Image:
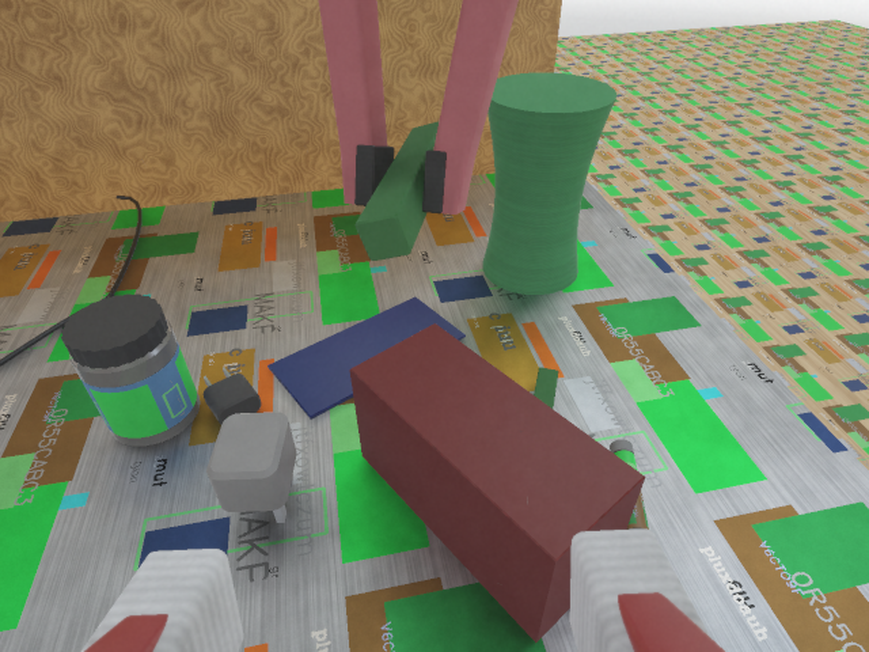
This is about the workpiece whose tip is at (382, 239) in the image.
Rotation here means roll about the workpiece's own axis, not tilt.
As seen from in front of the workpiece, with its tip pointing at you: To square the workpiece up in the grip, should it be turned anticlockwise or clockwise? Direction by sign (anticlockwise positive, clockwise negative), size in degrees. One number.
-17
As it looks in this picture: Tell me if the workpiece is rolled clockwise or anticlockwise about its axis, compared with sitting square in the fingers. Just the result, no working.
Anticlockwise
